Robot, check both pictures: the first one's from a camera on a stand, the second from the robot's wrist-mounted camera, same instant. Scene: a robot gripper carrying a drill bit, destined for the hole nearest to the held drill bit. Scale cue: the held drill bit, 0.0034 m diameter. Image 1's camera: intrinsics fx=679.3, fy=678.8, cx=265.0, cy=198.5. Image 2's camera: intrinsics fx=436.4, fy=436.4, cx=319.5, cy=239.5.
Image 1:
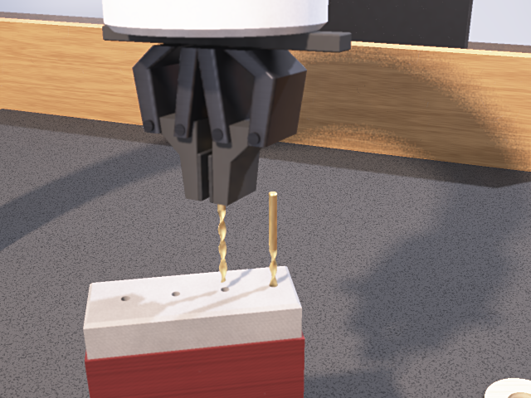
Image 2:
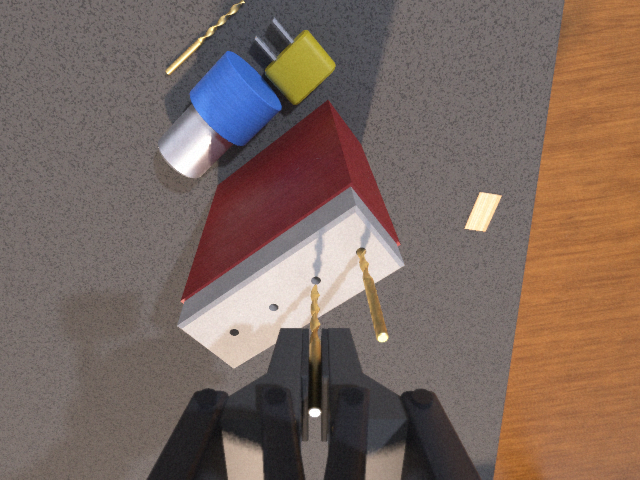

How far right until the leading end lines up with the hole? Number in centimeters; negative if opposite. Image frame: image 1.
0.05
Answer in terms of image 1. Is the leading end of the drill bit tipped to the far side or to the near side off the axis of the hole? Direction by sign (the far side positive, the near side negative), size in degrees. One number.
-7
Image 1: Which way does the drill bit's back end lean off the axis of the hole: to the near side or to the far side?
Far side
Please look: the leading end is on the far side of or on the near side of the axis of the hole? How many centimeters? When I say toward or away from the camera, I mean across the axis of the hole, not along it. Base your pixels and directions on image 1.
0.01 cm to the near side
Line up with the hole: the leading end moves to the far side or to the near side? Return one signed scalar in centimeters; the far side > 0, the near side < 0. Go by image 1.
0.01
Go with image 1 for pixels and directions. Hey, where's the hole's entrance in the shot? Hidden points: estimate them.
(225, 289)
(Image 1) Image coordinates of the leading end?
(223, 281)
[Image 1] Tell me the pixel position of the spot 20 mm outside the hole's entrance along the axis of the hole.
(223, 247)
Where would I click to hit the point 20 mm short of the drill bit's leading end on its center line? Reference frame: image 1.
(222, 236)
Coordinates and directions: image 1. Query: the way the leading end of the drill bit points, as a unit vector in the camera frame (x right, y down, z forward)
[0.00, 0.95, 0.31]
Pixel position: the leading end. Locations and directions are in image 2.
(315, 288)
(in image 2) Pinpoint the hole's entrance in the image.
(315, 280)
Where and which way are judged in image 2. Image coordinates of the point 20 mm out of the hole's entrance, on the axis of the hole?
(318, 317)
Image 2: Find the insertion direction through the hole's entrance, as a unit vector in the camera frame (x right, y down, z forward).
[-0.06, -0.54, 0.84]
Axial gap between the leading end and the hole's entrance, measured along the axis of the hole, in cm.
0.42 cm
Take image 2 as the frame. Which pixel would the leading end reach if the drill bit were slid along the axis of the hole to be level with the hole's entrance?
(314, 281)
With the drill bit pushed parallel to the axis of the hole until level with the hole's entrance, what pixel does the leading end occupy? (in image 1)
(223, 289)
